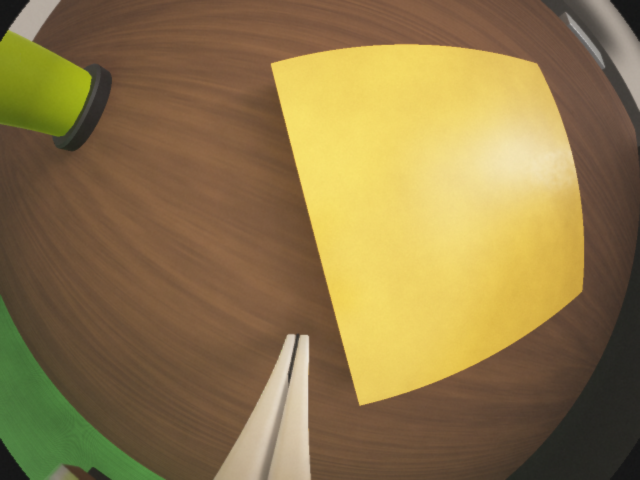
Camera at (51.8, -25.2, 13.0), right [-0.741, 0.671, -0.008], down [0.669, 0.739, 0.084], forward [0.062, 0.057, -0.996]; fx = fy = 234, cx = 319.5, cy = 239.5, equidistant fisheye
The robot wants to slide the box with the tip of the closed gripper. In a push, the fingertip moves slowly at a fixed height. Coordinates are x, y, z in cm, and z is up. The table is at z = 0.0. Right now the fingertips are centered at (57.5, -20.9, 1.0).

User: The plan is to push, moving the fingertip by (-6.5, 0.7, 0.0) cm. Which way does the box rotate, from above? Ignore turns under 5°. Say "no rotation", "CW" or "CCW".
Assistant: no rotation

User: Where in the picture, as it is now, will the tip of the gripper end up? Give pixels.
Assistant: (394, 280)

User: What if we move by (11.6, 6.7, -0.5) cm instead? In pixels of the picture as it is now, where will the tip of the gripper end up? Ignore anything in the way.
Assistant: (259, 452)
